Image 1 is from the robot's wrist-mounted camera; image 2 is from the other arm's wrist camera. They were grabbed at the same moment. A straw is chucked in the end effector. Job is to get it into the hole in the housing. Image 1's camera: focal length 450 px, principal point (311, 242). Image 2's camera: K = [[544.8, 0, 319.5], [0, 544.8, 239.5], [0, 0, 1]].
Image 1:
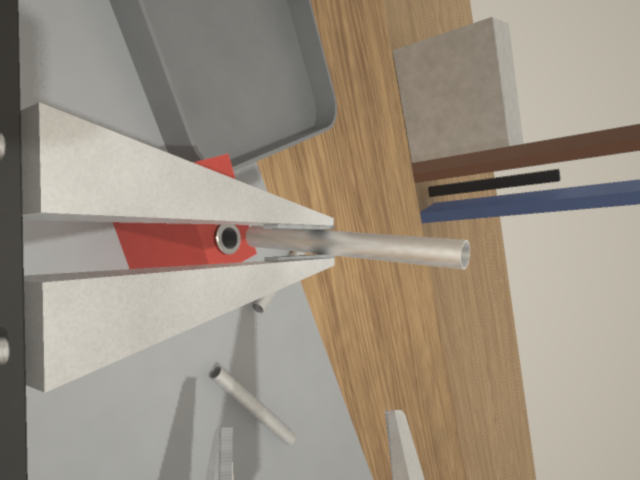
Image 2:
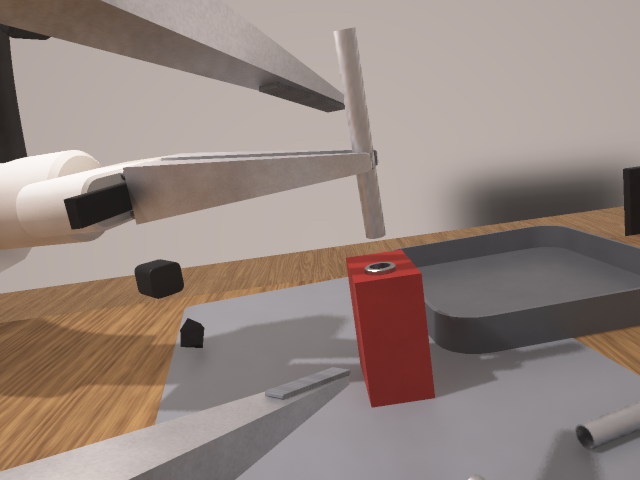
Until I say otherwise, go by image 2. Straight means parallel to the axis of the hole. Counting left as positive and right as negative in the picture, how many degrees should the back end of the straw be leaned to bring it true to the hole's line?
-2°

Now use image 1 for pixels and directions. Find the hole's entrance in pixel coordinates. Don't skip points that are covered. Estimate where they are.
(229, 238)

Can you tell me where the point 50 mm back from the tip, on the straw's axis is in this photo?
(358, 245)

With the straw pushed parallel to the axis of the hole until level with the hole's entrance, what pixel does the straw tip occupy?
(229, 238)

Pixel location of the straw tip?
(253, 236)

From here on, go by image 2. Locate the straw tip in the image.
(375, 235)

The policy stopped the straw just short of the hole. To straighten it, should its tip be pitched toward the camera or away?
Its tip should be pitched toward the camera.

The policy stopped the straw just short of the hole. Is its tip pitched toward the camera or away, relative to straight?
Its tip is pitched away from the camera.

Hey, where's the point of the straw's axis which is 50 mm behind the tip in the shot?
(358, 123)

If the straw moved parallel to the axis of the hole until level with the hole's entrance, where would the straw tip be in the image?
(379, 265)

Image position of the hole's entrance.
(379, 265)

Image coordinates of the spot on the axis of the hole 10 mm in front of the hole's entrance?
(377, 244)

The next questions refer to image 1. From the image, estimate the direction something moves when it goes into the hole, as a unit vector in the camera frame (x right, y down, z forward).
[-0.81, 0.06, 0.59]

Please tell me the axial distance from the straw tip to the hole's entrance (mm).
14.2 mm

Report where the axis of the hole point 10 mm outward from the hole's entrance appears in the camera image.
(246, 236)
